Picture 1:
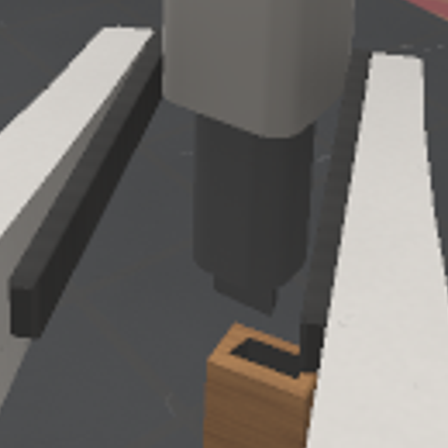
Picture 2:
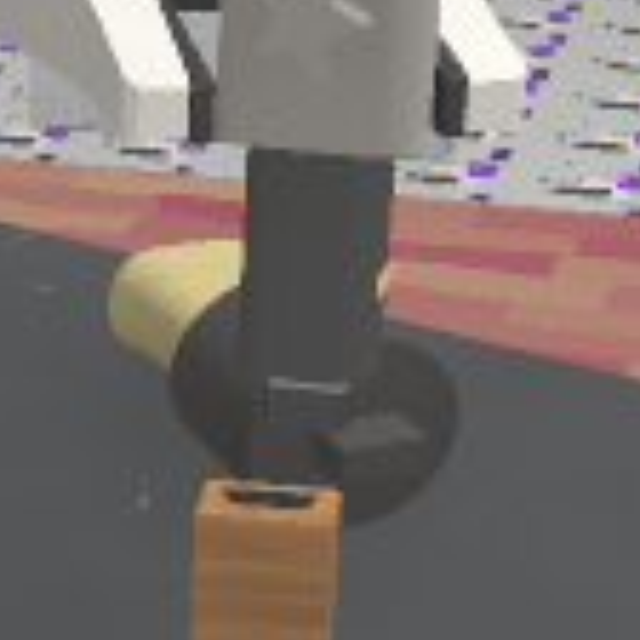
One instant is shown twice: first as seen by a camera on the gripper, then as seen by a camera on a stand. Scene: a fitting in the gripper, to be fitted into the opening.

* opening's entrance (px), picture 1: (268, 356)
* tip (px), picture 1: (248, 297)
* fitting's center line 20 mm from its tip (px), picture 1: (254, 153)
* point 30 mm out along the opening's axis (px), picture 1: (283, 139)
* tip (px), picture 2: (304, 424)
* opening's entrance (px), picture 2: (268, 498)
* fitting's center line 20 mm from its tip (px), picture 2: (317, 219)
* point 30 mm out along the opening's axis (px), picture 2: (282, 197)
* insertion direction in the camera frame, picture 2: [0.02, 0.88, 0.48]
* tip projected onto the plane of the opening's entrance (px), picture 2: (300, 499)
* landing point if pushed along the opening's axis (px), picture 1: (245, 350)
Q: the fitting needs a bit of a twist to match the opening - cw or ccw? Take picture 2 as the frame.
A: ccw
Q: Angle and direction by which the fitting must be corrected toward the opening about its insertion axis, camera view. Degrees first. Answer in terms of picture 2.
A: 6.6° counterclockwise
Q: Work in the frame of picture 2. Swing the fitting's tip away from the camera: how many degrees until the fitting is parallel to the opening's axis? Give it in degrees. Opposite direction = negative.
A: 1.3
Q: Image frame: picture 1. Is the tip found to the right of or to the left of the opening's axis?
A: left
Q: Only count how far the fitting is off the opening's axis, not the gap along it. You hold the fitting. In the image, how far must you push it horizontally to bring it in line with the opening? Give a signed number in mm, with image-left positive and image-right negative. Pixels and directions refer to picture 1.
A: -2.9 mm
